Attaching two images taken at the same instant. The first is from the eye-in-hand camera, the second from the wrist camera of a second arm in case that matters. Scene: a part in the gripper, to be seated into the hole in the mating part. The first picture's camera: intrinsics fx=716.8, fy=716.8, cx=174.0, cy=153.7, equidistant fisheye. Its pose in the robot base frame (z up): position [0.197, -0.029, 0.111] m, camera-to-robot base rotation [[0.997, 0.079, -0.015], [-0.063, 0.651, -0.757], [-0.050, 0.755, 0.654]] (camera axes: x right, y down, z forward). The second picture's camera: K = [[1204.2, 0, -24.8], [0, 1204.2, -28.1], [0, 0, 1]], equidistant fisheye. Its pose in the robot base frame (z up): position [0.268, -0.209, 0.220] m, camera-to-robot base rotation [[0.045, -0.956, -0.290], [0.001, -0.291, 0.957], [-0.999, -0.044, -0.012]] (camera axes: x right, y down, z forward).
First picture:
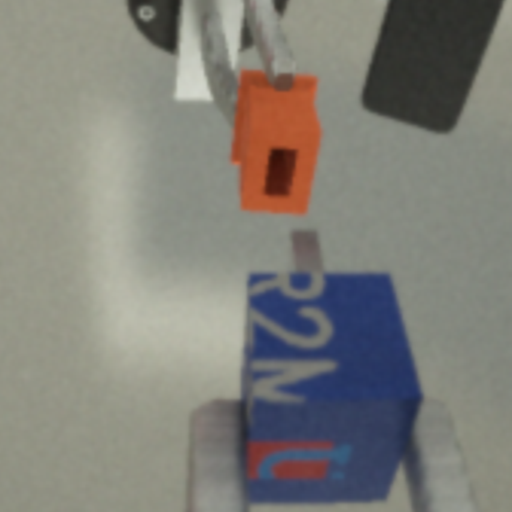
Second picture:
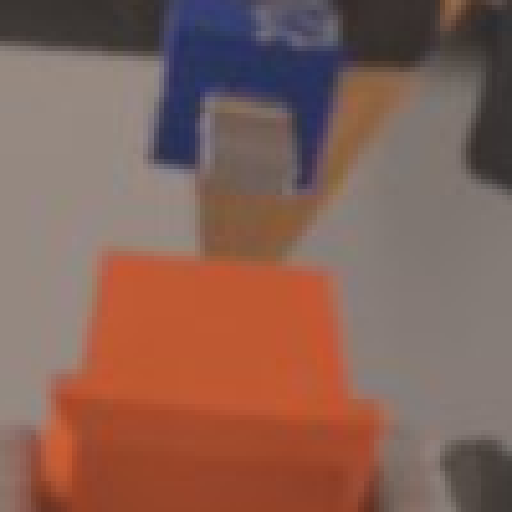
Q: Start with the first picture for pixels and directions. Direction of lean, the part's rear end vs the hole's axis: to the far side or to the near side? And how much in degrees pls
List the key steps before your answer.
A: Tip at (300, 253)
30 mm back along its center line: (321, 411)
If it were straight, that would be at (321, 411)
The difference has a component of 0.0 px to the near side
At about 5.23 px/mm, that's 0.0 / 5.23 = 0.0 mm
Its rear end leans asin(0.0 / 30) = 0° that way
=> 0 degrees
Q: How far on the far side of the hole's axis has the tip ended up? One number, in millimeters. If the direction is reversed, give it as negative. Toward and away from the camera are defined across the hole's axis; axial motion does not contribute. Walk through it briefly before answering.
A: The first picture: tip at (300, 253), hole at (280, 172)
The second picture: tip at (249, 171), hole at (205, 326)
Let g be the gap along the axis, d the offset away from the first picture's camera, and s the offset to the right in the first picture
s ≈ 1.5 mm
In the first picture it looks 12.3 mm out along the axis: 0.53 g + 0.85 d - 0.01 s = 12.3
In the second picture it looks 4.3 mm across the axis (right is positive): -0.93 d + 0.37 s = 4.3
Solving: g = 29.7 mm, d = -4.0 mm
=> -4.0
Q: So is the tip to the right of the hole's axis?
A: Yes
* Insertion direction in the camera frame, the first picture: [0.05, -0.51, 0.86]
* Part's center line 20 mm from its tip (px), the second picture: (244, 98)
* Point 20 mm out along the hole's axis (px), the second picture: (207, 213)
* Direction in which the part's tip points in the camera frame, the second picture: [-0.18, 0.28, -0.94]
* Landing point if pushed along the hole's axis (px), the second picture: (258, 327)
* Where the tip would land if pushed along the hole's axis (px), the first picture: (285, 153)
